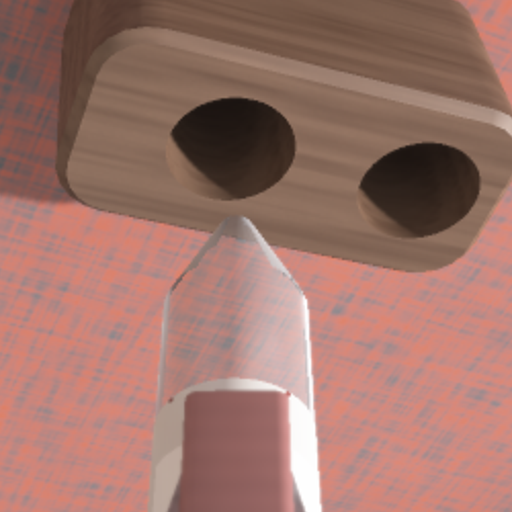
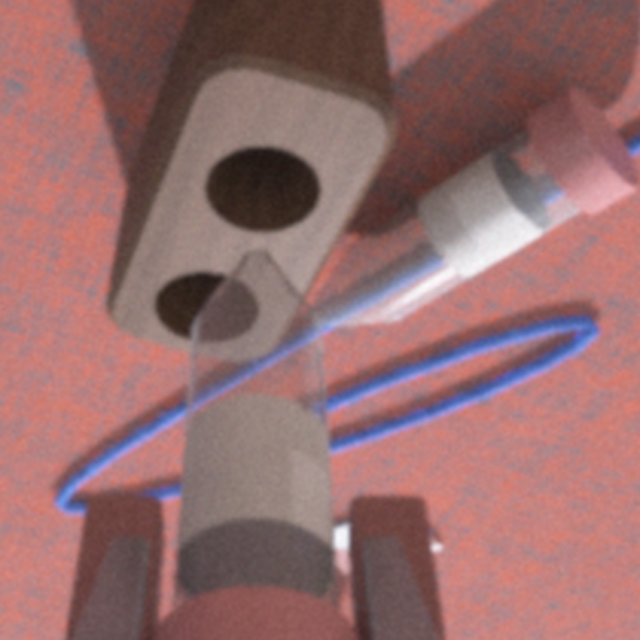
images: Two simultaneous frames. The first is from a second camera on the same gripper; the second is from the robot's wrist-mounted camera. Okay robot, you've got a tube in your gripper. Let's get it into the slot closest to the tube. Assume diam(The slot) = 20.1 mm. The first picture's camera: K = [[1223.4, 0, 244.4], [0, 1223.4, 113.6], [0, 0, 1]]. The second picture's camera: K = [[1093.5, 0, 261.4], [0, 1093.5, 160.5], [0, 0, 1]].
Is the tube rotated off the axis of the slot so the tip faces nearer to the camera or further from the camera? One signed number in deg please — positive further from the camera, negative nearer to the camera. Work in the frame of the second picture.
5
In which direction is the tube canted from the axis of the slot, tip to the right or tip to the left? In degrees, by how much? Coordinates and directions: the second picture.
1° left
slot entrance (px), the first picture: [231, 150]
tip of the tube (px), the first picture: [236, 228]
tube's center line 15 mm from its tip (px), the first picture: [235, 301]
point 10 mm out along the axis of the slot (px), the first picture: [236, 192]
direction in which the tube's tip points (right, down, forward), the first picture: [0.00, -0.57, 0.82]
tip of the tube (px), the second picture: [257, 260]
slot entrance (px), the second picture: [262, 190]
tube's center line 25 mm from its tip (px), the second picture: [257, 375]
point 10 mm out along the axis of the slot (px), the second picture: [261, 231]
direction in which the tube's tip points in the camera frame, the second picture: [0.00, -0.57, 0.82]
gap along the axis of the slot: 17.5 mm
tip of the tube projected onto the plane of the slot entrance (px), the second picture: [260, 187]
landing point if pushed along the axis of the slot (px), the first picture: [226, 152]
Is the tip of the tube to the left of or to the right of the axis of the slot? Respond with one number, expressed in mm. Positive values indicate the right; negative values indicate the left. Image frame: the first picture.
-0.7
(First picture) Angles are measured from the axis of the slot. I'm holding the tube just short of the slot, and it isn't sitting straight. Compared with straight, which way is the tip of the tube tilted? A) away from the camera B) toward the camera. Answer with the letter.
A
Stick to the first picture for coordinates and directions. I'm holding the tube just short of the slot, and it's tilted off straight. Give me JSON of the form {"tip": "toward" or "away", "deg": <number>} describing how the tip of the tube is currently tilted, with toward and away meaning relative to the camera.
{"tip": "away", "deg": 2}
